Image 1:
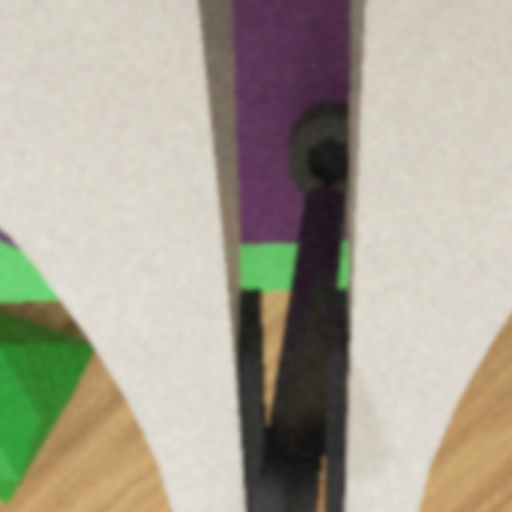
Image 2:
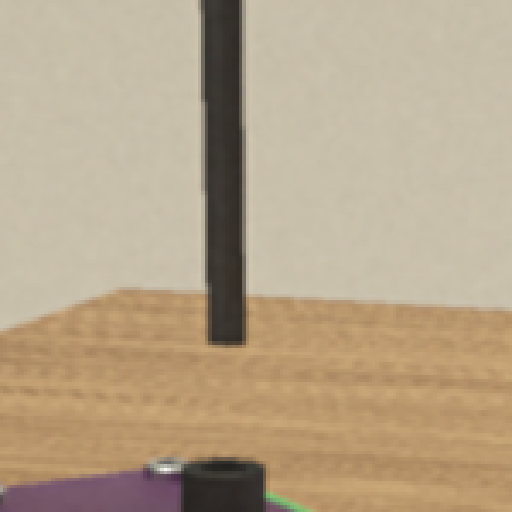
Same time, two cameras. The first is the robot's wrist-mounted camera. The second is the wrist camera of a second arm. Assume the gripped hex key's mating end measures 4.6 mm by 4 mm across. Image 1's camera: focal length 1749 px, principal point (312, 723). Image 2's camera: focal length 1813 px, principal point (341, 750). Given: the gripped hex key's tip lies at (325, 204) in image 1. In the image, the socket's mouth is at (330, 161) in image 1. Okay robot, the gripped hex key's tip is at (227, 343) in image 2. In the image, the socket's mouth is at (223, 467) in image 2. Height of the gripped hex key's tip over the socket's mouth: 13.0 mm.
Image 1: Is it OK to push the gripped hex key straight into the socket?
No. Roll the gripped hex key 3 degrees counterclockwise, as seen from its back end. Then guide it straight in.
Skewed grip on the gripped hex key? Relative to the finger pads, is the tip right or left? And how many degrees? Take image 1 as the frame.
Right, 2 degrees
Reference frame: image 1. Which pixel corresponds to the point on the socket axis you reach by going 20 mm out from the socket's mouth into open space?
(327, 223)
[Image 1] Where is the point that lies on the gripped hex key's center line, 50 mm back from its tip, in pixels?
(300, 402)
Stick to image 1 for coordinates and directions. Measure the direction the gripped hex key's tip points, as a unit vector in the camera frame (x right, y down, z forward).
[0.04, -0.54, 0.84]
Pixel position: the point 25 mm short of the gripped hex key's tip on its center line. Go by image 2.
(223, 84)
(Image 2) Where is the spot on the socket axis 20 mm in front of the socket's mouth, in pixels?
(221, 273)
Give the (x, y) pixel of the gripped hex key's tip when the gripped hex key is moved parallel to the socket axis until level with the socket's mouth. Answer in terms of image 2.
(228, 467)
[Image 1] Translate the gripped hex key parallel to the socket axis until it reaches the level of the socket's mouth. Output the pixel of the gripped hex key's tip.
(327, 165)
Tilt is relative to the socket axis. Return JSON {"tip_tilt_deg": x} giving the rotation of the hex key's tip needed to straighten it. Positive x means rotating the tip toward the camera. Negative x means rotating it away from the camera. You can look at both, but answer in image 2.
{"tip_tilt_deg": 2}
